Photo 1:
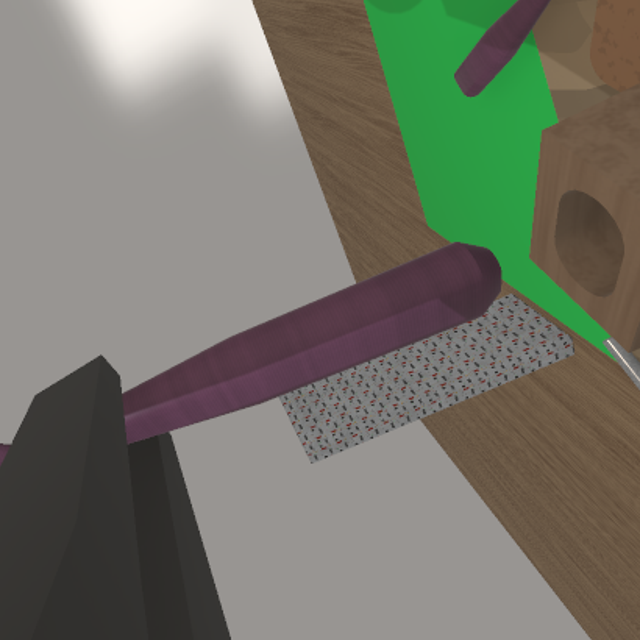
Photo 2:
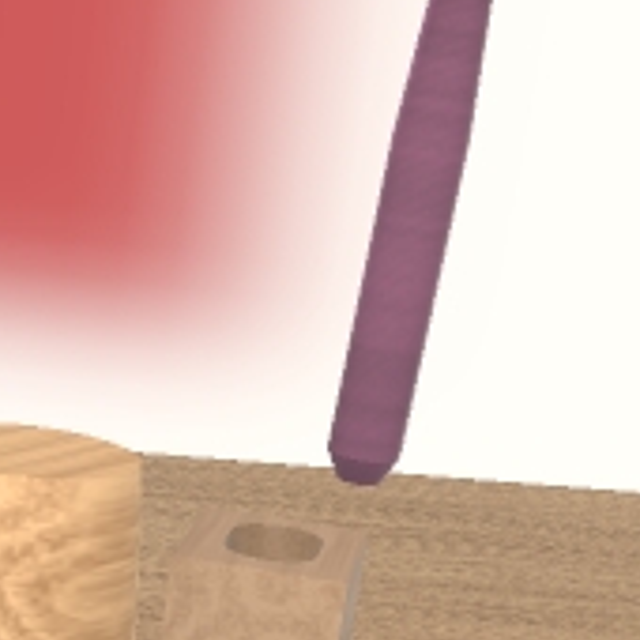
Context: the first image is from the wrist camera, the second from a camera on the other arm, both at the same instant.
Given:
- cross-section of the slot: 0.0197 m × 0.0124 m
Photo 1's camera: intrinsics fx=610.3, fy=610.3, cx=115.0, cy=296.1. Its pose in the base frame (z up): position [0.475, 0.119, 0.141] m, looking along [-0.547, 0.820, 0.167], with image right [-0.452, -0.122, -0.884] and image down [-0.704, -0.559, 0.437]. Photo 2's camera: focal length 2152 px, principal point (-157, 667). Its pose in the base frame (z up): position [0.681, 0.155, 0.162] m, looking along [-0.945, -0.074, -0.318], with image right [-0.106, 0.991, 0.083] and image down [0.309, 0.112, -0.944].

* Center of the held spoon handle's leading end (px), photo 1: (491, 270)
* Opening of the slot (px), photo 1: (586, 245)
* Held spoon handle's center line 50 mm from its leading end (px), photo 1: (221, 380)
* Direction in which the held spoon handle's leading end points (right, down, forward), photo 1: [0.89, -0.41, -0.20]
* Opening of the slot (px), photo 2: (274, 542)
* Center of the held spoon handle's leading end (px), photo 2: (358, 477)
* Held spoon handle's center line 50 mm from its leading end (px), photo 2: (440, 97)
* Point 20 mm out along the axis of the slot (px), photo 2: (296, 394)
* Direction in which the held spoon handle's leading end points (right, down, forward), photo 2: [-0.13, 0.94, 0.33]
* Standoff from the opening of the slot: 8.3 mm
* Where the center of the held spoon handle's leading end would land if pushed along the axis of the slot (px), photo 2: (349, 536)
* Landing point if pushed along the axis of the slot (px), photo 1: (539, 248)
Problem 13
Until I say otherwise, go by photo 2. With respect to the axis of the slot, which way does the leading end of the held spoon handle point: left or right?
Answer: Left
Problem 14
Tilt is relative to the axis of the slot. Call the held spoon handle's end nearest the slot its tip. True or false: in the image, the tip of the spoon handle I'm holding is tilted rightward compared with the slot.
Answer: False
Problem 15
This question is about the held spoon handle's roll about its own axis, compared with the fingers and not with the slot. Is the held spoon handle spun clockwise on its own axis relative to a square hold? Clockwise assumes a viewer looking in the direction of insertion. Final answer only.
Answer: Yes
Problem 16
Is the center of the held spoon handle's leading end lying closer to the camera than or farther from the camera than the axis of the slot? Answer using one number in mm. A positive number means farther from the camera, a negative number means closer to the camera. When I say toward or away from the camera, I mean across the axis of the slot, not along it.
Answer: 9.3
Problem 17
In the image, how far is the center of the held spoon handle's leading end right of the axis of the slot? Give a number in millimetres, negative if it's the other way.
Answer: 9.7
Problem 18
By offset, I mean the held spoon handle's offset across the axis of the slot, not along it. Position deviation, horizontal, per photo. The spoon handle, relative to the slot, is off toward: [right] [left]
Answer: Right
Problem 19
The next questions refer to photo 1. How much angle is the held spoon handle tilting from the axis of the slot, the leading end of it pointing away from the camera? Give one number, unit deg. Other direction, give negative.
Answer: -1
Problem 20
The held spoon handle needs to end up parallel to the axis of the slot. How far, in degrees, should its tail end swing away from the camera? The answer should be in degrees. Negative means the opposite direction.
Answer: -1
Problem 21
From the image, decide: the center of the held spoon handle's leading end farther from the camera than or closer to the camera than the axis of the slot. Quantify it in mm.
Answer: Farther, 13.2 mm
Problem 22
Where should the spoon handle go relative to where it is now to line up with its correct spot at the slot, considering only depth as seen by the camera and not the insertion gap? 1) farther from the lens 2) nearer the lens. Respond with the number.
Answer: 2
